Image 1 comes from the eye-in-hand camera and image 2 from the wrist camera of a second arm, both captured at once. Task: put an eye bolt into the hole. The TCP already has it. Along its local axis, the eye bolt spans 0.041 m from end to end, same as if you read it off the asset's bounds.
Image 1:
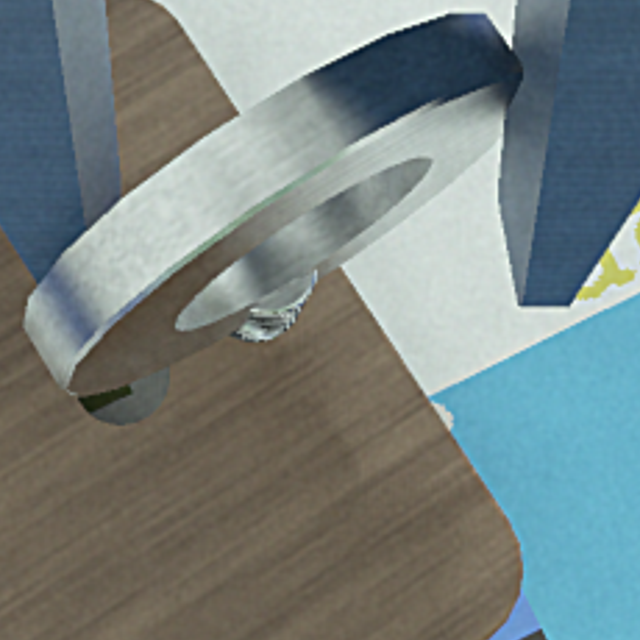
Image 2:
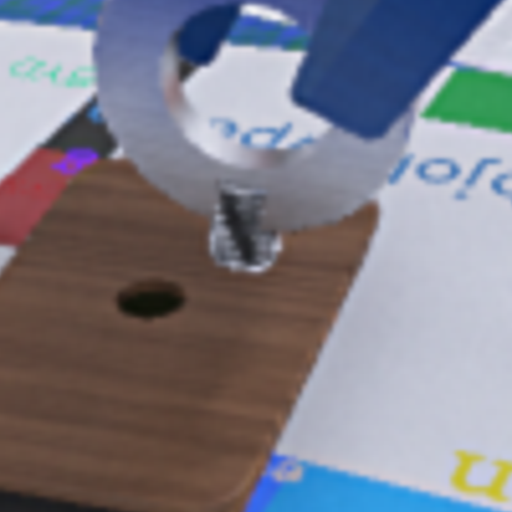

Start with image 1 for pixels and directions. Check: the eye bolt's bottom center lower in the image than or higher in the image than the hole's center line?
higher
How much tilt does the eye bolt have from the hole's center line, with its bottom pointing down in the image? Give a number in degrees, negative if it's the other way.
+4
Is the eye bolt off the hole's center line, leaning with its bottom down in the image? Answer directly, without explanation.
yes
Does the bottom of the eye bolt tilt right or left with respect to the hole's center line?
left
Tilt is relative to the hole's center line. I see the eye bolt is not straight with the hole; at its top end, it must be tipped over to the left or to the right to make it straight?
It must be tipped to the left.
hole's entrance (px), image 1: [121, 376]
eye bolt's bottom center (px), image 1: [253, 296]
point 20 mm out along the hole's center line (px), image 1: [99, 344]
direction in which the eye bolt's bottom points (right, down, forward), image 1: [-0.11, 0.30, 0.95]
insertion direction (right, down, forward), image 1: [-0.03, 0.24, 0.97]
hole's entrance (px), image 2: [151, 299]
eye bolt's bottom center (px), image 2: [243, 254]
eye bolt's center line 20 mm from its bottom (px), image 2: [253, 100]
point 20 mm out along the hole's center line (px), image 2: [139, 153]
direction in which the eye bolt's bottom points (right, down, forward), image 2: [-0.06, 0.83, 0.55]
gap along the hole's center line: 9 mm
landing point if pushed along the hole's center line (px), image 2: [246, 320]
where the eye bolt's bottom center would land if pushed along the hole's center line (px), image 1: [251, 314]
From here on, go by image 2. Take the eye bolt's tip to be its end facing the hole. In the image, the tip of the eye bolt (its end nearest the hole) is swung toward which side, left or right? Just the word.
left
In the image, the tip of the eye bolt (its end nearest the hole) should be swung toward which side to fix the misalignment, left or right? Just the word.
right
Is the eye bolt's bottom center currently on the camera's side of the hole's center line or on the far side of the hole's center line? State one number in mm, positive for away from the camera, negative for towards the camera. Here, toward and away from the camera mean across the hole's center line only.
-6
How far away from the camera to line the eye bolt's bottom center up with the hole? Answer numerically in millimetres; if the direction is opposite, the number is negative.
+6
